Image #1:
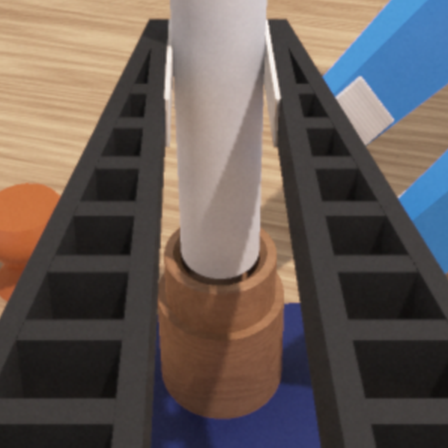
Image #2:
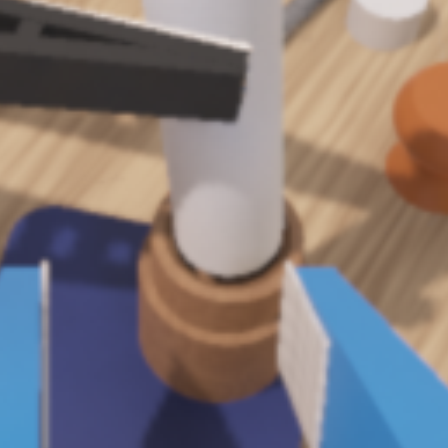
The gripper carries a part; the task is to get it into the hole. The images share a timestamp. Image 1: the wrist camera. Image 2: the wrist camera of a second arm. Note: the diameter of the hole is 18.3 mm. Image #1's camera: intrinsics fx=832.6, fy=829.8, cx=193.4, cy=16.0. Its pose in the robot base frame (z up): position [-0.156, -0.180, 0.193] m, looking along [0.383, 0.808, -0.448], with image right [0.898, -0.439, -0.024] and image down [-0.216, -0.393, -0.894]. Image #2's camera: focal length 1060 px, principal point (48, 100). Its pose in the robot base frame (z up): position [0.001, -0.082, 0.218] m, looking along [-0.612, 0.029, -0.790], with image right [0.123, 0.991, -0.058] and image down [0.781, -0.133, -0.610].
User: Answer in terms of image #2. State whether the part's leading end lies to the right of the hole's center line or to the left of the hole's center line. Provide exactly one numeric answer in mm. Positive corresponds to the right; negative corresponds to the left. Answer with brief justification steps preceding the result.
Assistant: Tip at (228, 229), hole at (227, 233)
Gap along the axis ≈ 1.2 mm
Pushed straight in, it lands at (227, 232)
Its miss has a component of 0.0 px to the left
Scale that way ≈ 5.93 px/mm
Offset = 0.0 / 5.93 = 0.0 mm
Answer: 0.0
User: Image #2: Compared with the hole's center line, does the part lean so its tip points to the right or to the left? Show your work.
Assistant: Tip at (228, 229)
50 mm back along its center line: (214, 29)
If it were straight, that would be at (256, 36)
The difference has a component of 43.2 px to the left
At about 7.55 px/mm, that's 43.2 / 7.55 = 5.7 mm
Its top leans asin(5.7 / 50) = 7° that way, so its tip points to the right
Answer: Right
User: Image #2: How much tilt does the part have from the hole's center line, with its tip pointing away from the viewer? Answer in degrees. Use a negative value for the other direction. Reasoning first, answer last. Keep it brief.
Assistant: If it were straight, the part would be seen about 31° from end-on
It's seen about 32° from end-on
Its top leans 32 - 31 = 1° away from the viewer, so its tip points toward the viewer
Answer: -1
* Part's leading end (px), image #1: (220, 247)
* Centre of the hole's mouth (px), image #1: (220, 251)
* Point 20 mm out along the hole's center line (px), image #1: (219, 181)
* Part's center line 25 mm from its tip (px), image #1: (219, 167)
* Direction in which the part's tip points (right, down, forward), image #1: [0.02, 0.84, 0.55]
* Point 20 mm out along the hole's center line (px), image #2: (237, 167)
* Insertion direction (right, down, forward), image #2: [0.06, 0.61, 0.79]
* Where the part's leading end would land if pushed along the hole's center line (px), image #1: (220, 251)
